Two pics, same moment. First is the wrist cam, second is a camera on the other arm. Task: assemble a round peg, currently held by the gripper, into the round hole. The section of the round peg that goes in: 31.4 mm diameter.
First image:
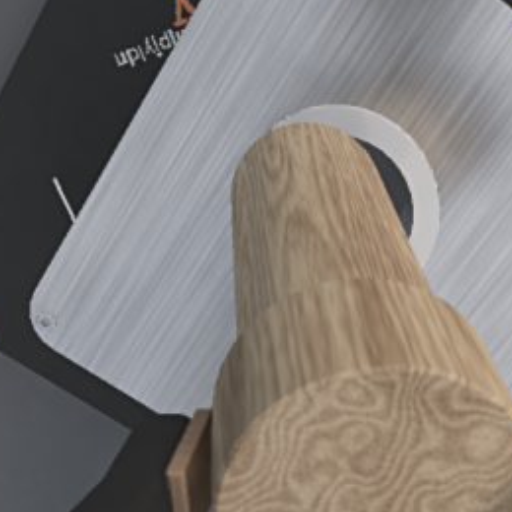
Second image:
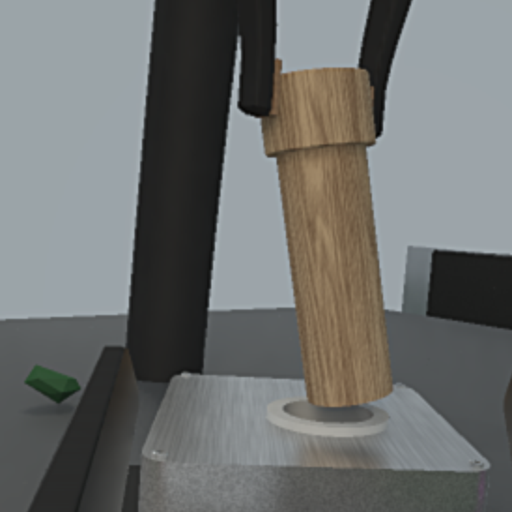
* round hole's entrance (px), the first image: (337, 213)
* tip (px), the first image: (307, 199)
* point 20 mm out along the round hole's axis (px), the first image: (330, 236)
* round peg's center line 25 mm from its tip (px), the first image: (317, 242)
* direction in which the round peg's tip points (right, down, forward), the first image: [-0.17, -0.54, 0.82]
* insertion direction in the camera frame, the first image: [0.00, -0.45, 0.89]
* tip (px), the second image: (350, 393)
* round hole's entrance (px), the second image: (328, 410)
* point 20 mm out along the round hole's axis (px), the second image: (333, 356)
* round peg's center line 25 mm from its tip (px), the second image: (342, 325)
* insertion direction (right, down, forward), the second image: [-0.09, 0.99, 0.10]
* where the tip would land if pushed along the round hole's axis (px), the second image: (348, 412)
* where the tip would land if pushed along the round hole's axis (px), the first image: (310, 192)
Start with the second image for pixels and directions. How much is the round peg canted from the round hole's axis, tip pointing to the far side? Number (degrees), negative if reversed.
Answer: 2
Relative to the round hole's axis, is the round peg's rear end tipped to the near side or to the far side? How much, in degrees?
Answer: 2° to the near side
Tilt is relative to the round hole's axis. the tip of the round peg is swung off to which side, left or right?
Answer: right
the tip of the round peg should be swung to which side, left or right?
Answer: left
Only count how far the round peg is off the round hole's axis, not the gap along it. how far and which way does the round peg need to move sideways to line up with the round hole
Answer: 7.3 mm left
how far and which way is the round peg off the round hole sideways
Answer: 7.3 mm right
